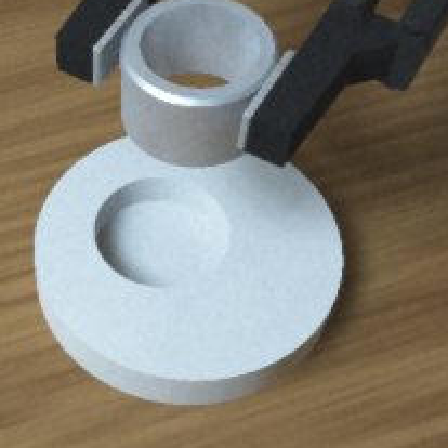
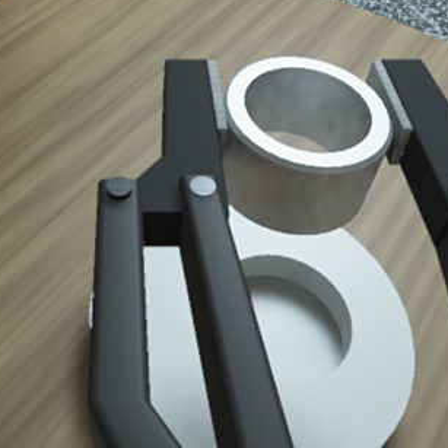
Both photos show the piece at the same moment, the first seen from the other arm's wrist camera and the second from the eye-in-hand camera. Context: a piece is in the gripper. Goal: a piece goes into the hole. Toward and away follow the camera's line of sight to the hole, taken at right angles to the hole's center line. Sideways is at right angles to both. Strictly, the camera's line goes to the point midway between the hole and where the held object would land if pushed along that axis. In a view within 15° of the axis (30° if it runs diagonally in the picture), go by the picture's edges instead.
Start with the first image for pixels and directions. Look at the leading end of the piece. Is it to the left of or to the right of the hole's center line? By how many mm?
5 mm right

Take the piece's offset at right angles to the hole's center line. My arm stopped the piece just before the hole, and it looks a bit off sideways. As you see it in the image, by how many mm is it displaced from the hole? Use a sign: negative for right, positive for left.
-5 mm

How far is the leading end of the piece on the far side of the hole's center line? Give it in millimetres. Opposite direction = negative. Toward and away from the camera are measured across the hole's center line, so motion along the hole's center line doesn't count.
-6

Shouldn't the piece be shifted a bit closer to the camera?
No

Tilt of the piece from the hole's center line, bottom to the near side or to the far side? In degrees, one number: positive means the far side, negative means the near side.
-1
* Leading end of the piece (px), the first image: (194, 111)
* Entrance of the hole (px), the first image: (161, 230)
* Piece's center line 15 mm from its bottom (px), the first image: (198, 65)
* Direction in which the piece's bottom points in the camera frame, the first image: [0.03, 0.51, 0.86]
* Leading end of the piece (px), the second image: (286, 172)
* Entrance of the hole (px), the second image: (279, 314)
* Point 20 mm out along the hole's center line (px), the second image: (291, 275)
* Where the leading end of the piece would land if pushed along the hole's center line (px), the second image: (253, 303)
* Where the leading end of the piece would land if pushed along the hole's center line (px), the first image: (176, 248)
